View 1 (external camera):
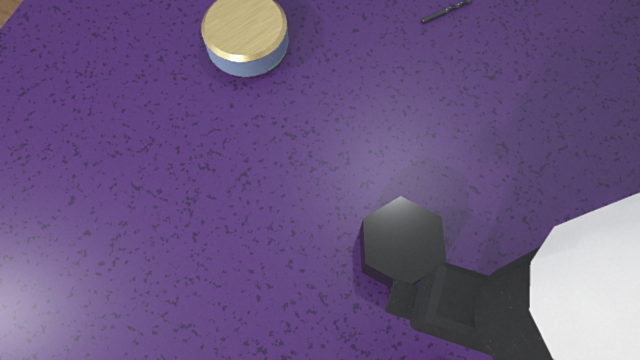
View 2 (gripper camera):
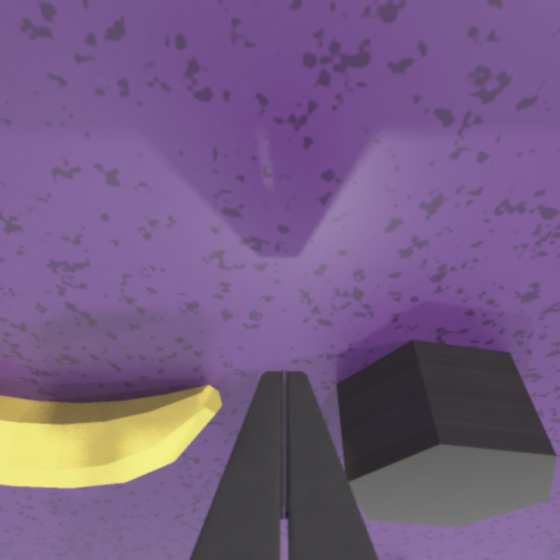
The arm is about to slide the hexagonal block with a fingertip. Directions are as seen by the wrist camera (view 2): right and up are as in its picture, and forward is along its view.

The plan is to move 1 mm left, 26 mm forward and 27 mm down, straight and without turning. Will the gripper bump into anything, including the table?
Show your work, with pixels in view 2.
Path of the gripper's tip: [284, 375] to [281, 439]
Height above the table: 32 mm to 32 mm
Nothing is in the way.
Answer: No
